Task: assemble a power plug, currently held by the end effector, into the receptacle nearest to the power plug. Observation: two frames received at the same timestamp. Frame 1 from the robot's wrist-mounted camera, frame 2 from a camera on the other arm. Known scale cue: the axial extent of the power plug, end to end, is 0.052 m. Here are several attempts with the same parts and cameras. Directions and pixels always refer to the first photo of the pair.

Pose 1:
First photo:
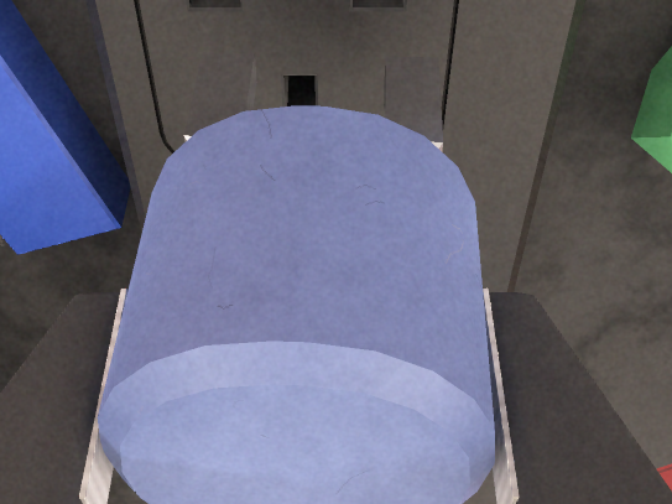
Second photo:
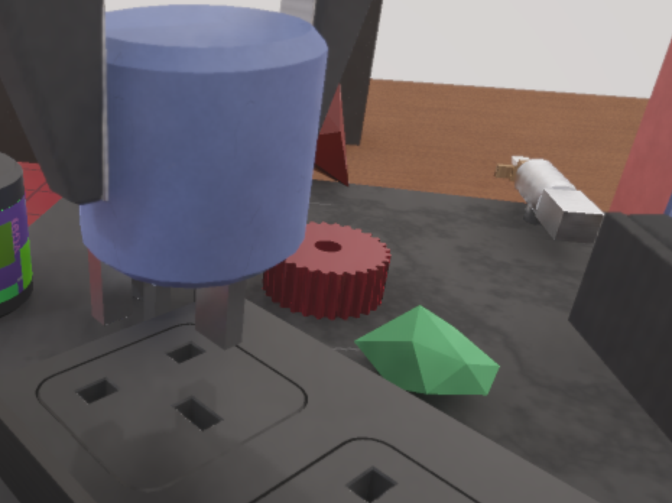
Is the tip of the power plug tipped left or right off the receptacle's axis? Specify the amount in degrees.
2° right
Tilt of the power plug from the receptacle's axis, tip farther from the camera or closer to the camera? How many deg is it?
2° closer
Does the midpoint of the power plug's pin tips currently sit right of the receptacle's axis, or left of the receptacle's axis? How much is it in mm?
3.4 mm right
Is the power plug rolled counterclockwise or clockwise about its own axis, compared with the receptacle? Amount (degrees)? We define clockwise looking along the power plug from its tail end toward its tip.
0°

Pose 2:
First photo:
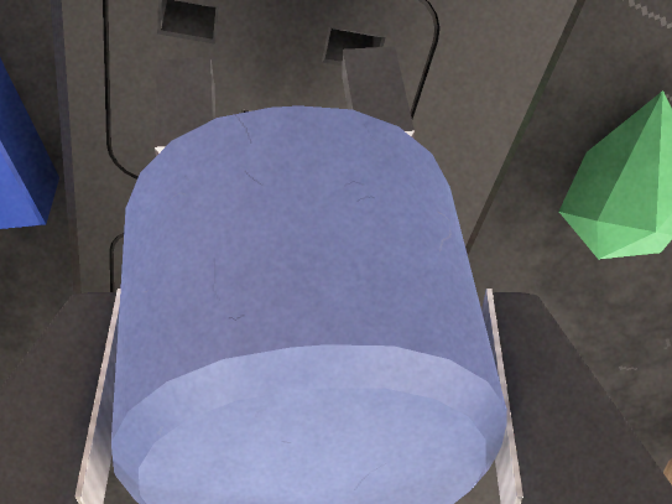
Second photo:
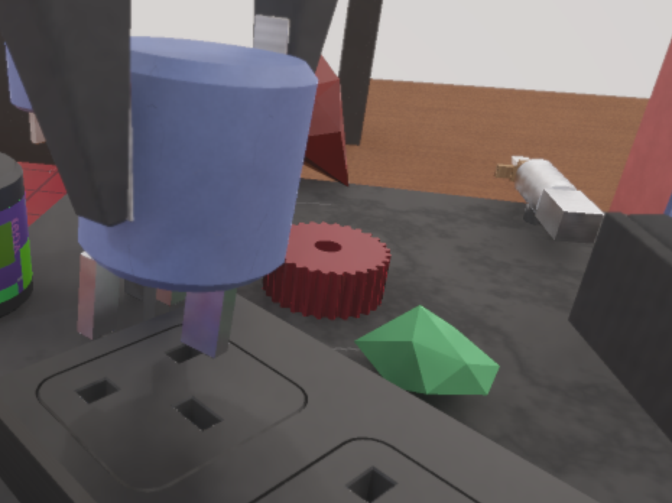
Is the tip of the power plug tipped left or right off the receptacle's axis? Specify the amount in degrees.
6° left
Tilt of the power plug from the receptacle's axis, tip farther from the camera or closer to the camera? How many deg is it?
0°
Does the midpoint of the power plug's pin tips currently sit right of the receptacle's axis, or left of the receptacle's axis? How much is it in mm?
2.9 mm right
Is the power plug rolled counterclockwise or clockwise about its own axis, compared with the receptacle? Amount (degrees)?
11° counterclockwise

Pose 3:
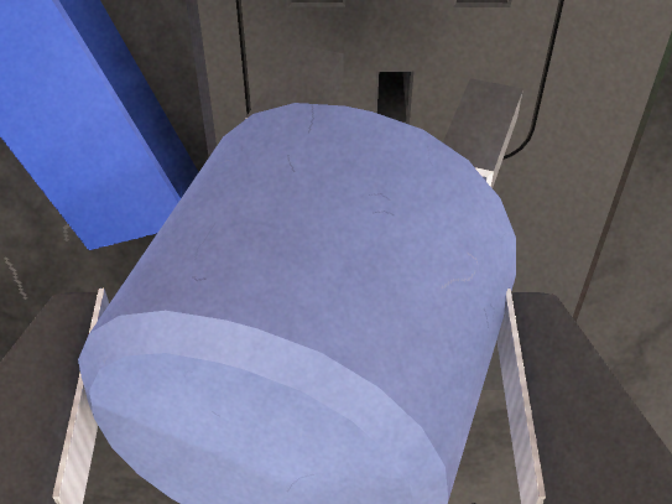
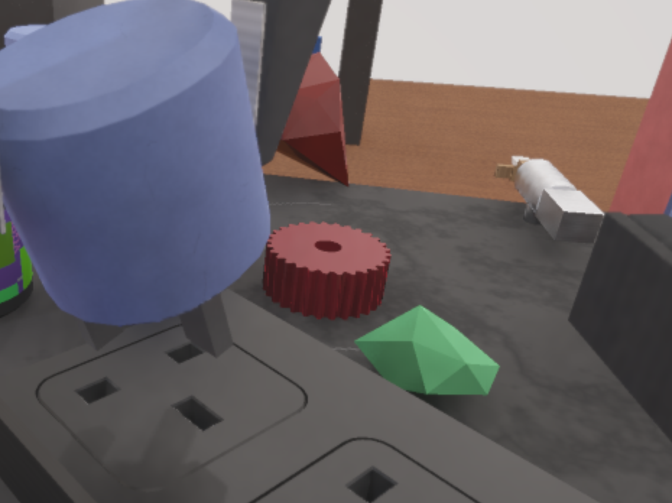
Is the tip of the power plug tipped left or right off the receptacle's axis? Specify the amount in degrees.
19° right
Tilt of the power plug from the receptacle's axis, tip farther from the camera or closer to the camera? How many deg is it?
3° farther
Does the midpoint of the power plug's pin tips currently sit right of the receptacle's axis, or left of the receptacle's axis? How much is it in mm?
0.2 mm left
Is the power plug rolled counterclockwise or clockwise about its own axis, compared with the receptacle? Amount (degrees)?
0°
